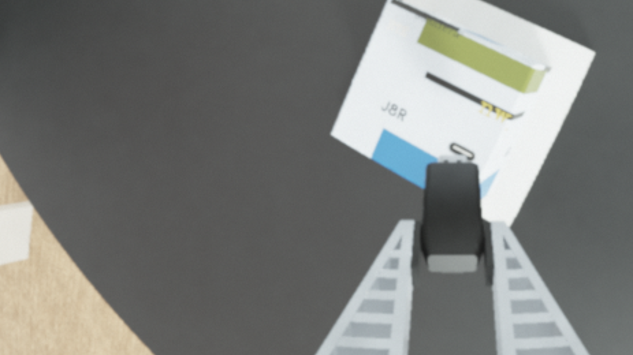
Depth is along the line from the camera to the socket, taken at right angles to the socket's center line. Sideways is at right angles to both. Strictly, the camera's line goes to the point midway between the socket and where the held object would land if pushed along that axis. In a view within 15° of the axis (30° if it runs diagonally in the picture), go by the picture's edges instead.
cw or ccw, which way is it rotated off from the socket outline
ccw
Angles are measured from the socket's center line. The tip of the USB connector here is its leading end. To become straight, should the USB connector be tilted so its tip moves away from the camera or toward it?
It should be tilted so its tip moves toward the camera.
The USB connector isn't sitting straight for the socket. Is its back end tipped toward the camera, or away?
Toward
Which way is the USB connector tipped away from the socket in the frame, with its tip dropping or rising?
rising
